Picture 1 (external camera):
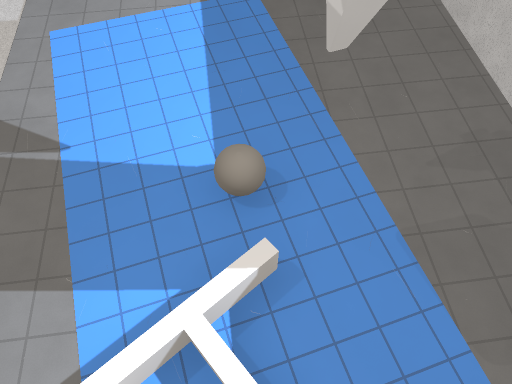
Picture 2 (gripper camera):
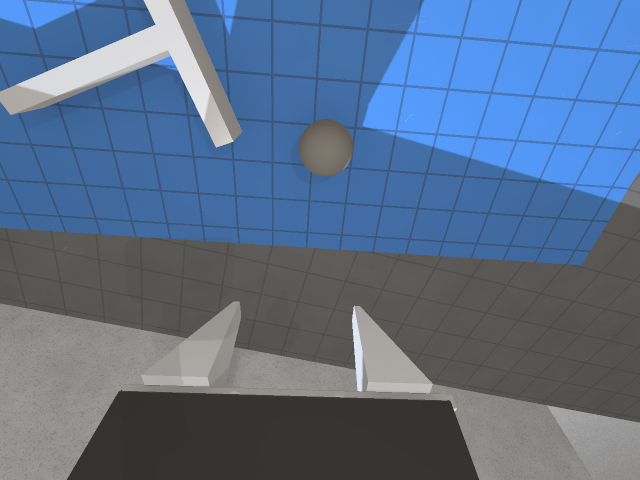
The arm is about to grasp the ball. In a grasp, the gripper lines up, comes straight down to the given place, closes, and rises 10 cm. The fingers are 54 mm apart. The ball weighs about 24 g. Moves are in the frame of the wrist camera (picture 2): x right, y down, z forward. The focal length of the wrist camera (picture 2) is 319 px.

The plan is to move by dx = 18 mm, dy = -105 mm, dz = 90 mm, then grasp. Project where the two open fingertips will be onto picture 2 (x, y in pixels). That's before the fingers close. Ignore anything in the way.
[294, 145] and [364, 148]

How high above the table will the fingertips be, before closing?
24 mm

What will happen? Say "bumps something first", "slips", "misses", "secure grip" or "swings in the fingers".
secure grip
